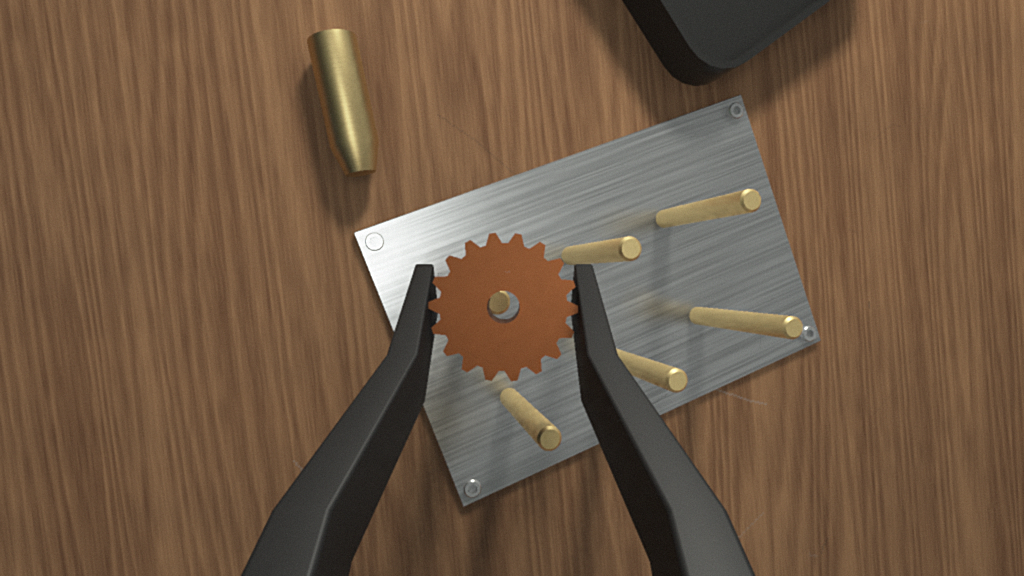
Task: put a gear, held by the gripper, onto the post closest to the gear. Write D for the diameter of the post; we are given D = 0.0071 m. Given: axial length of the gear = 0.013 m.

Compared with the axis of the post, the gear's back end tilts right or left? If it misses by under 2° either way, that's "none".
Left

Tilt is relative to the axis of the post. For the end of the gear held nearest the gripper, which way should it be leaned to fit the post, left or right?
right
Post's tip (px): (497, 301)
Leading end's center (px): (504, 304)
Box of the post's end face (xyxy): [487, 291, 508, 312]
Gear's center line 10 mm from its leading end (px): (503, 306)
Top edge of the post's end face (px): (497, 291)
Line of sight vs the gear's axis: 3°
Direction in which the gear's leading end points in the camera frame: [0.00, -0.02, 1.00]
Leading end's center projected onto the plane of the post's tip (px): (494, 301)
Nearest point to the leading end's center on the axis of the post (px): (507, 304)
